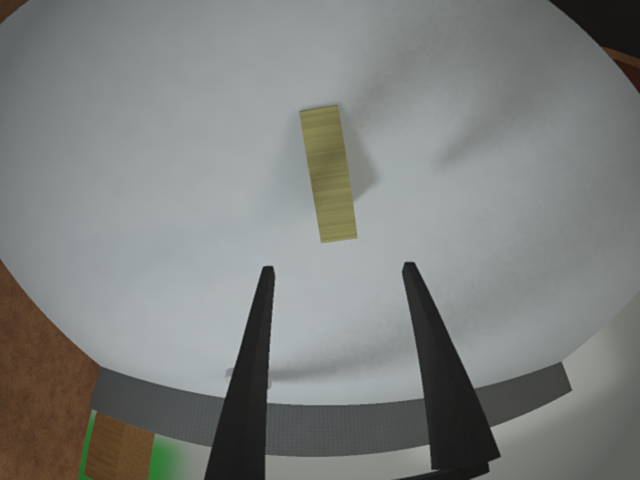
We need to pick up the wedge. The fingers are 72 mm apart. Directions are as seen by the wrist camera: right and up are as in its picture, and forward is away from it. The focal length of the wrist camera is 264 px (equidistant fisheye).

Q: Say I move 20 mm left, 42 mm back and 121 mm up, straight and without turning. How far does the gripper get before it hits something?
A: All the way

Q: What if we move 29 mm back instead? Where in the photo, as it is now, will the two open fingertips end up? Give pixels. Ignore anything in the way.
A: [263, 278] and [421, 273]

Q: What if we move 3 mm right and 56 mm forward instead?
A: [290, 262] and [383, 259]

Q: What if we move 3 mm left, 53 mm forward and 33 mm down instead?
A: [283, 305] and [376, 302]

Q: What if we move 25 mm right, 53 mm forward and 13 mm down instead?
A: [319, 280] and [411, 276]

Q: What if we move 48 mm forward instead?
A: [285, 263] and [383, 260]

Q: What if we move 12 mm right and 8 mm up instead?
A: [295, 257] and [421, 253]

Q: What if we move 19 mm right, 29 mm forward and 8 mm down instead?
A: [310, 277] and [415, 273]

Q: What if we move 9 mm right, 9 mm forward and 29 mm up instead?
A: [292, 219] and [412, 217]
